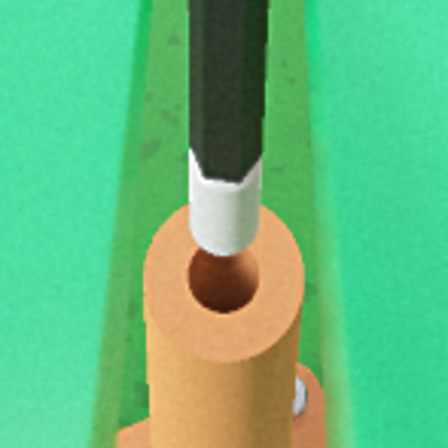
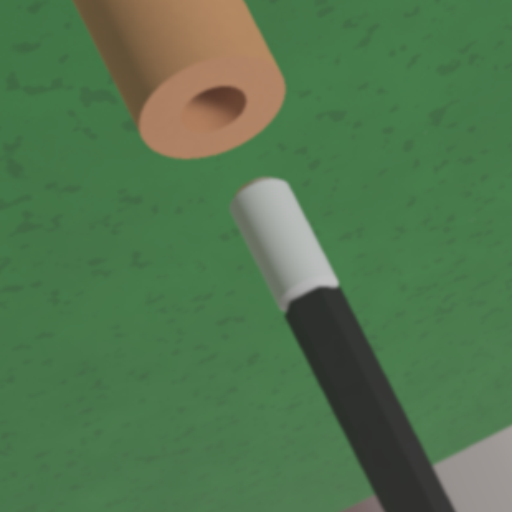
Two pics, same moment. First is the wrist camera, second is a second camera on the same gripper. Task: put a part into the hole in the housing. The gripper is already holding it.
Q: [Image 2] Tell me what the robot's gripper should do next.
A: It's lined up and straight, so guide it straight in.
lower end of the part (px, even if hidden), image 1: x=224, y=224
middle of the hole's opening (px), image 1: x=223, y=275
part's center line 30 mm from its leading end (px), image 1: x=227, y=65
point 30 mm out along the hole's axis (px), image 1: x=225, y=129
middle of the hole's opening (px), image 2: x=214, y=109
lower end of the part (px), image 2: x=256, y=191
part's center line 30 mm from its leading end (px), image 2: x=370, y=415
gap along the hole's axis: 11.1 mm
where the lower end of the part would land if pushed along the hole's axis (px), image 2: x=214, y=109
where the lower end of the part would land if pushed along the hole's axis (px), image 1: x=224, y=274

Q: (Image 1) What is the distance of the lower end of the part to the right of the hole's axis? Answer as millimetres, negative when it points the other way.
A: 0.0
